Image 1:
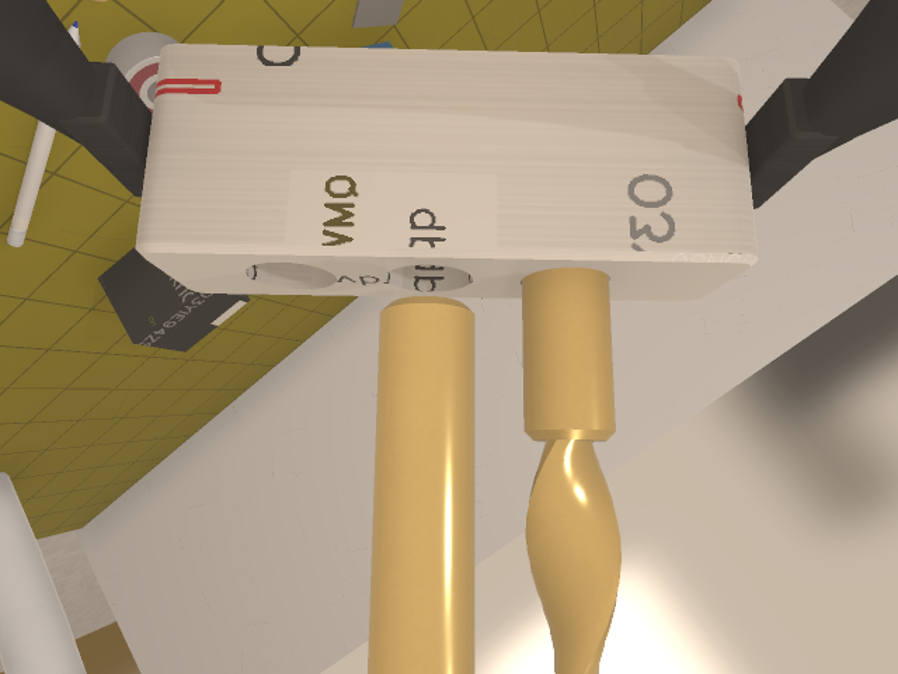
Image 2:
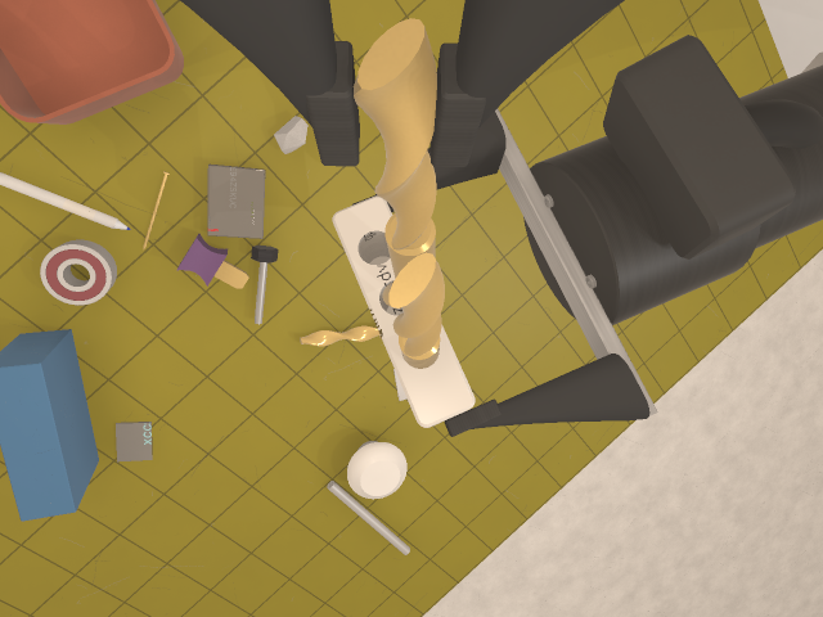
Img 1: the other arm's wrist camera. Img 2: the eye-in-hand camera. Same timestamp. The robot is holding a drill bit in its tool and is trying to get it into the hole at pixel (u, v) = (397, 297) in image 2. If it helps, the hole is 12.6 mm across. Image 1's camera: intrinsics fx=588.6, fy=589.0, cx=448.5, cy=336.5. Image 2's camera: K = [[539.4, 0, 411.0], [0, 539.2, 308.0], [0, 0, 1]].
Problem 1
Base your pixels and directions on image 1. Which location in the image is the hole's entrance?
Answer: (428, 279)

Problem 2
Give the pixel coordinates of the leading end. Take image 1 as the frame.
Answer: (427, 306)

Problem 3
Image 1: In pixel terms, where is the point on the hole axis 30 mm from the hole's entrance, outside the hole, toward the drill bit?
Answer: (424, 495)

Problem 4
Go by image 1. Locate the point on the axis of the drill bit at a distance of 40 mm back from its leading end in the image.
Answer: (421, 639)

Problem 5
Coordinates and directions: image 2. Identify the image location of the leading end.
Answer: (415, 285)

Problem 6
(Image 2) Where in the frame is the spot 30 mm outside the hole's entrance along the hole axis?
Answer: (391, 272)

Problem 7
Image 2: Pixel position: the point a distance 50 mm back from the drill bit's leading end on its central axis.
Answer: (410, 231)

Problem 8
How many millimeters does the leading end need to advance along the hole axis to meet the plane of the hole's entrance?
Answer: 5.9 mm

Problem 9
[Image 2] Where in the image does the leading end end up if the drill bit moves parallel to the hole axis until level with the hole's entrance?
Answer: (416, 289)

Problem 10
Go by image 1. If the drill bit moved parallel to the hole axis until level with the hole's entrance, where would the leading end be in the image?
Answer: (428, 263)

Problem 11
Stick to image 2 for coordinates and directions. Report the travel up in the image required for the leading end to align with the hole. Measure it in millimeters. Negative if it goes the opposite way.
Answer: -2.7

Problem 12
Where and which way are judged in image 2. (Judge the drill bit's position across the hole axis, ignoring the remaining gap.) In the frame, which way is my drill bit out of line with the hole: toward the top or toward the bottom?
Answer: top

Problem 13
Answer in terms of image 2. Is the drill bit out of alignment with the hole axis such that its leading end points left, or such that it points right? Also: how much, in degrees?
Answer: Right, 0.1°
